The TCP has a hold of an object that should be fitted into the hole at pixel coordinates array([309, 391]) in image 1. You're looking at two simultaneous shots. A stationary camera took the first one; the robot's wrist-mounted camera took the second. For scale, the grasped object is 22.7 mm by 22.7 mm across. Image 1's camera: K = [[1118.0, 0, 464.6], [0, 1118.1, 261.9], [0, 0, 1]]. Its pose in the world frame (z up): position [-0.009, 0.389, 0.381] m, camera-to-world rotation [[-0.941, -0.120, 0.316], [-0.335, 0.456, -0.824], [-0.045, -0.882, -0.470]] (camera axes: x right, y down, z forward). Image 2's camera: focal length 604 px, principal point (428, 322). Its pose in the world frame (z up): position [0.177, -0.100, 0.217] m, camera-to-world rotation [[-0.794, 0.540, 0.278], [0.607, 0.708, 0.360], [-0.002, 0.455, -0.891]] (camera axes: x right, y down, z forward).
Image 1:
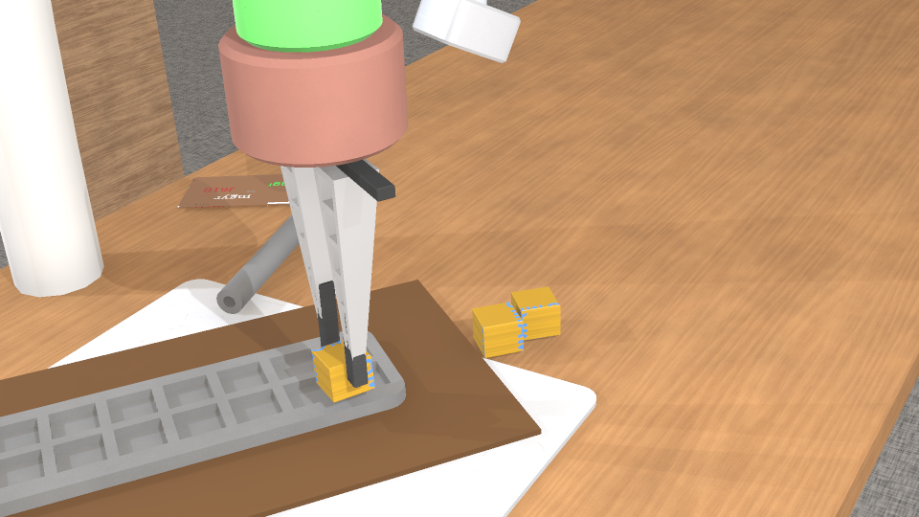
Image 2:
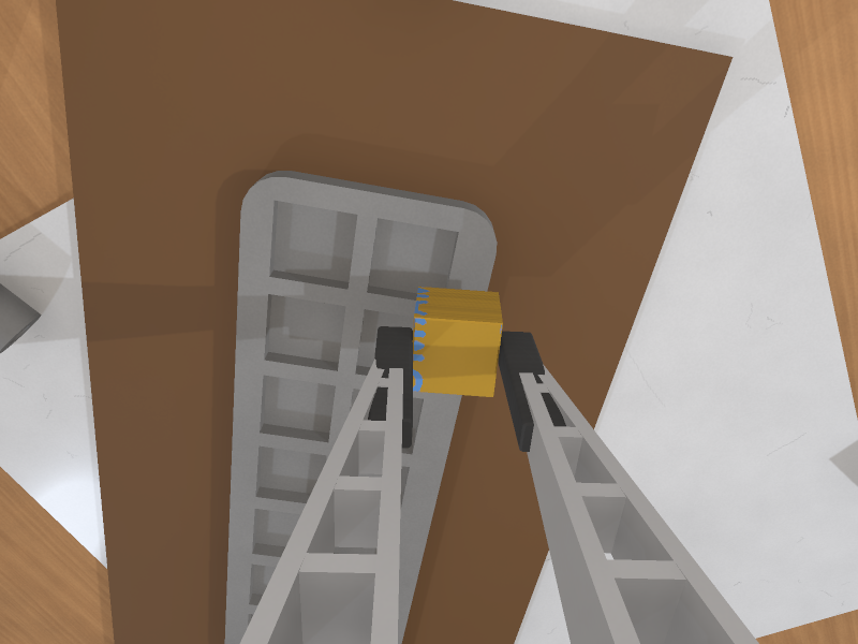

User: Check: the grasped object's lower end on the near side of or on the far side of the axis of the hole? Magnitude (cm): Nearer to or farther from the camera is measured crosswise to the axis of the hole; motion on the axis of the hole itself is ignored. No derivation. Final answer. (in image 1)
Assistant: near side, 1.16 cm
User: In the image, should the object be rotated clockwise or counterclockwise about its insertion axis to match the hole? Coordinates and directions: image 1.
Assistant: clockwise
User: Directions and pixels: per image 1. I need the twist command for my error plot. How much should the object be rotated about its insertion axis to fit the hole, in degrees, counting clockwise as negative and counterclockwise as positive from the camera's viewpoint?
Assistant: -7°
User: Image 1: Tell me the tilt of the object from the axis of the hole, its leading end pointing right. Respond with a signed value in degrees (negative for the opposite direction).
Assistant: 1
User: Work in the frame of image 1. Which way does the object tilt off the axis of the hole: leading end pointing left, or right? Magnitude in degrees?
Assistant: right, 1°
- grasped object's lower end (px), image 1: (345, 386)
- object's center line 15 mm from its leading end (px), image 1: (342, 360)
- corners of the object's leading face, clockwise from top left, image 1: (317, 383), (356, 370), (373, 388), (334, 402)
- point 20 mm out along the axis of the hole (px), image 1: (305, 358)
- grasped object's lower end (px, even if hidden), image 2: (455, 324)
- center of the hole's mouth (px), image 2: (396, 348)
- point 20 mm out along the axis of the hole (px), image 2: (393, 383)
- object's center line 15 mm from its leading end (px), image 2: (455, 349)
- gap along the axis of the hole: 0.78 cm
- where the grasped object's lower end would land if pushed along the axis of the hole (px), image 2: (454, 312)
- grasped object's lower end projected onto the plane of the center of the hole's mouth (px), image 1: (347, 398)
